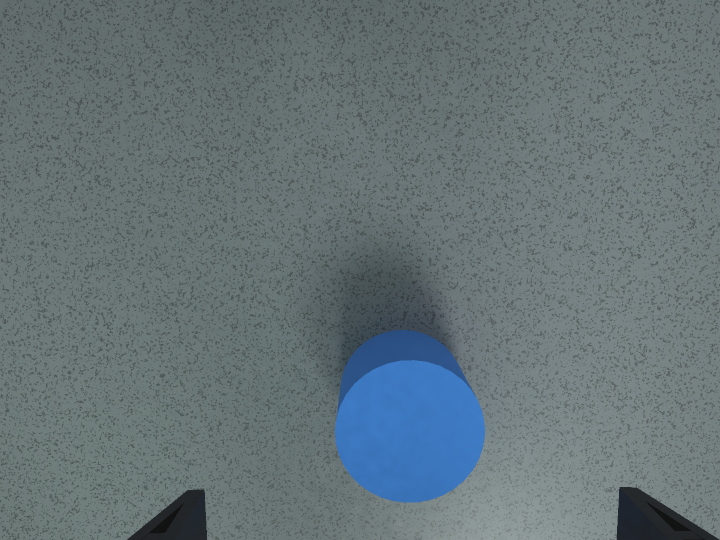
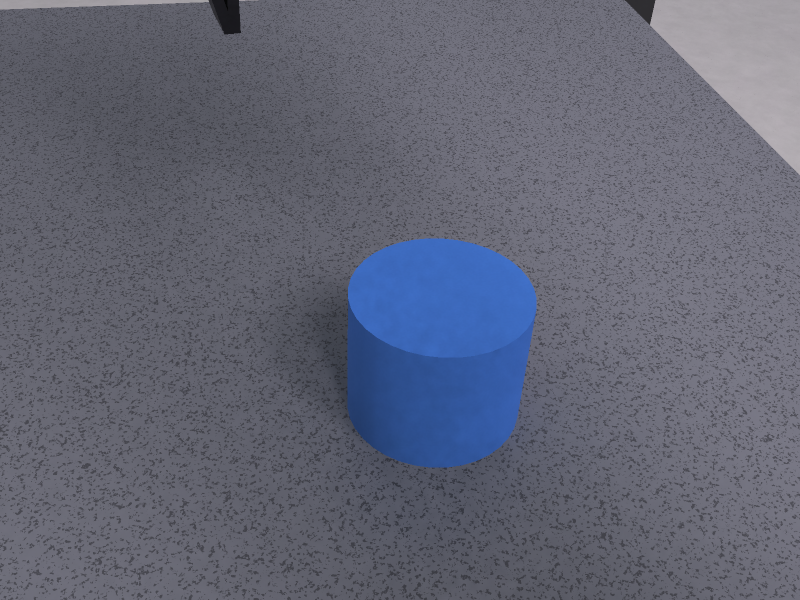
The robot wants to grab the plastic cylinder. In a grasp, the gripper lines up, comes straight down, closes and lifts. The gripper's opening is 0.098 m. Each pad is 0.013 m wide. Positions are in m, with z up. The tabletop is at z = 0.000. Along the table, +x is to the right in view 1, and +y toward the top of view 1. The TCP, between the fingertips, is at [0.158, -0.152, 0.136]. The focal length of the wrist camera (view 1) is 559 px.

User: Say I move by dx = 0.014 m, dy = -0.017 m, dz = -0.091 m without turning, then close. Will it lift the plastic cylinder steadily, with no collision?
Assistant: Yes

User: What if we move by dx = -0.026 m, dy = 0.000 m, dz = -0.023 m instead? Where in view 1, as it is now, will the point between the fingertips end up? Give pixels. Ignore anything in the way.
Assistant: [311, 468]

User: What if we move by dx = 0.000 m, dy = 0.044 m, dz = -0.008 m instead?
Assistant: [410, 325]

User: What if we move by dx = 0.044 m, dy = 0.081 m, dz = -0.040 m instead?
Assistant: [557, 173]

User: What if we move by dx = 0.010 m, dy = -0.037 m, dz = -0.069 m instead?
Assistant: [421, 501]

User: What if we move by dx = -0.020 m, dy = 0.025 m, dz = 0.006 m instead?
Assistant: [326, 423]

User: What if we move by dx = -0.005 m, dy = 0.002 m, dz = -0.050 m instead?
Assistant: [382, 422]
